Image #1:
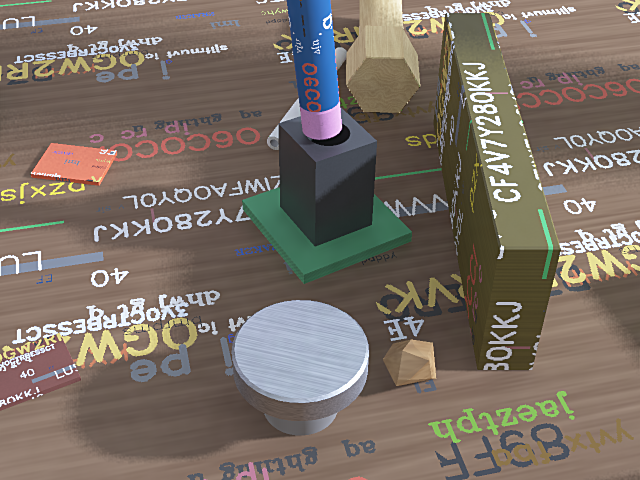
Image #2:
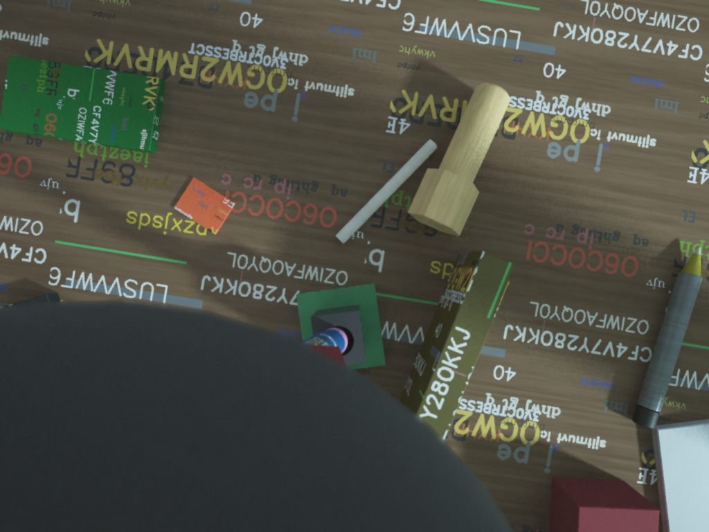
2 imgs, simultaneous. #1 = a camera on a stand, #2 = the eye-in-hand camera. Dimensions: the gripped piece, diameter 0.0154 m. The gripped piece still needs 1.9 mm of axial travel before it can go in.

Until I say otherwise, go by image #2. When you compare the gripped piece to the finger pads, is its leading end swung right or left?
Right

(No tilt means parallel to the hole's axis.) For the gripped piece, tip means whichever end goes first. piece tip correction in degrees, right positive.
-5

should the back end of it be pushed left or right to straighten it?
right

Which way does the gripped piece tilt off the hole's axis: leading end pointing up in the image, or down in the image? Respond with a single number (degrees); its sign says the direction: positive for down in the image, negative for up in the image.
4

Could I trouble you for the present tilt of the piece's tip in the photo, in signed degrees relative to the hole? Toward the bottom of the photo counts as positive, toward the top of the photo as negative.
+4°

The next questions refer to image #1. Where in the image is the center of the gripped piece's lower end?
(322, 130)

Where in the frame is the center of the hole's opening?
(328, 133)

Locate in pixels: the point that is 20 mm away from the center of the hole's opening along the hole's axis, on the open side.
(329, 89)

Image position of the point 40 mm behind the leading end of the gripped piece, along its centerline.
(312, 37)

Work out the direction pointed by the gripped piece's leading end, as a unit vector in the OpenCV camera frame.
[0.09, 0.76, 0.64]

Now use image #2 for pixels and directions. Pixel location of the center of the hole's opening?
(338, 341)

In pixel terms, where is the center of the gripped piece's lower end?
(334, 341)

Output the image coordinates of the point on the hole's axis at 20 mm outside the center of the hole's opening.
(337, 347)

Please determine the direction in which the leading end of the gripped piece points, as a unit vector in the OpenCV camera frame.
[0.08, 0.06, 1.00]

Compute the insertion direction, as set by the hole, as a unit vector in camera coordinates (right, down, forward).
[-0.01, -0.01, 1.00]

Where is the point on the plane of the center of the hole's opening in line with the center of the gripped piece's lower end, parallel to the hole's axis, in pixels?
(334, 340)

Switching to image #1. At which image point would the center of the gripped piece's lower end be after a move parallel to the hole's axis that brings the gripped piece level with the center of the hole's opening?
(322, 134)

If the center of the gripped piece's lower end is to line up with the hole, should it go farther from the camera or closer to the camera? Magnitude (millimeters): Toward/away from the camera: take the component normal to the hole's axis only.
Farther, 1 mm
